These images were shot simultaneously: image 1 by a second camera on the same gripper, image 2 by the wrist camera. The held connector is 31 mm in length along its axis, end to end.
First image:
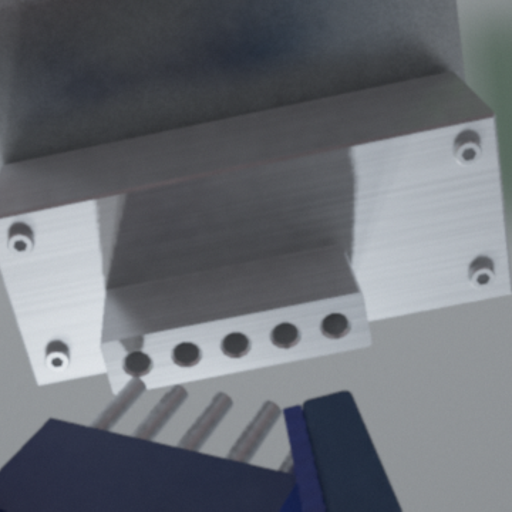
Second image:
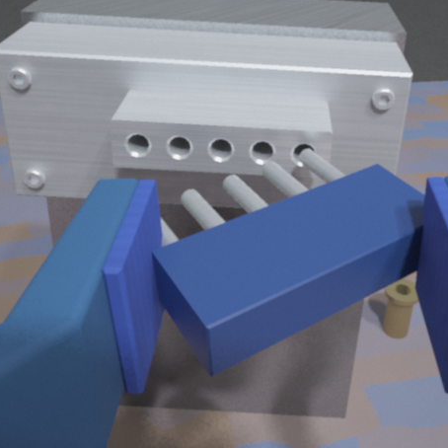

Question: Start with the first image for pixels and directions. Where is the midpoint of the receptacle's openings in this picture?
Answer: (235,344)
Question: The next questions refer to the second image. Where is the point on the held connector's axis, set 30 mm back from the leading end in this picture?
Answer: (337,284)
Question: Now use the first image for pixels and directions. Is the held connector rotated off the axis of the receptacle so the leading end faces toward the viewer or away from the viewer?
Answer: Toward
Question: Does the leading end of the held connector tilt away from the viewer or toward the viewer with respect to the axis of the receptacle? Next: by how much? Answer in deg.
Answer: Toward, 2 deg
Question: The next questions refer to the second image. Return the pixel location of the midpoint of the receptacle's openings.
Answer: (220,149)
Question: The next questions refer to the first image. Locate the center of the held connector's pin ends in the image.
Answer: (224,400)
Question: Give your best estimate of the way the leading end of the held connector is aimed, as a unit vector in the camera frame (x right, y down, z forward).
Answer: [0.54, -0.37, 0.75]
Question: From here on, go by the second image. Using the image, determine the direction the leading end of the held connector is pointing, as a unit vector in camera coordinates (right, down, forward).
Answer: [-0.54, -0.43, 0.72]
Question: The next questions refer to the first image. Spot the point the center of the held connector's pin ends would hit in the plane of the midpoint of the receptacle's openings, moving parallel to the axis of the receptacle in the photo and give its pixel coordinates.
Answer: (218,348)
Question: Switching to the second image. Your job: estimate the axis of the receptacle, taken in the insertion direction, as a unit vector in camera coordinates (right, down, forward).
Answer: [0.03, -0.46, 0.89]
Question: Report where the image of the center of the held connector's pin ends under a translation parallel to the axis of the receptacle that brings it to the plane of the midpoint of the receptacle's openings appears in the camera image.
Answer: (235,150)
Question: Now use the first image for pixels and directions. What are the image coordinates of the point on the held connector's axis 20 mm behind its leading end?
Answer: (147,501)
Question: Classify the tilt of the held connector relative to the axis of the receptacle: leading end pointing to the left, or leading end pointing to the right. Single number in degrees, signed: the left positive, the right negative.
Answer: -34
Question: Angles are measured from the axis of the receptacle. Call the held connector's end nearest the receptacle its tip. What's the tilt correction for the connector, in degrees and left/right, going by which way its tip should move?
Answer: 34° left
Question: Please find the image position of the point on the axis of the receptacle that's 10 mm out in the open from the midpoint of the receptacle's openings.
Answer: (242,386)
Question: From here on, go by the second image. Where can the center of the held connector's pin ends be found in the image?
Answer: (230,182)
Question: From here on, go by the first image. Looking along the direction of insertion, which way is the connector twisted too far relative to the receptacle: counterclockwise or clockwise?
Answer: counterclockwise
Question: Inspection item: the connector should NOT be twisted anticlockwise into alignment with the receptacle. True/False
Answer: True
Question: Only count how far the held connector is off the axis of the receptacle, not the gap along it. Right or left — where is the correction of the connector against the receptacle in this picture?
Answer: Right
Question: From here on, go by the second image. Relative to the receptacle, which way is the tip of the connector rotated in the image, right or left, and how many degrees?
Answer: Left, 34 degrees
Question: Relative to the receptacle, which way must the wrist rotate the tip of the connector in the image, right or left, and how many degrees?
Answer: Right, 34 degrees
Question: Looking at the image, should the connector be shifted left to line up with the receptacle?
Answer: Yes
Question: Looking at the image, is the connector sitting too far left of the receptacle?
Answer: No
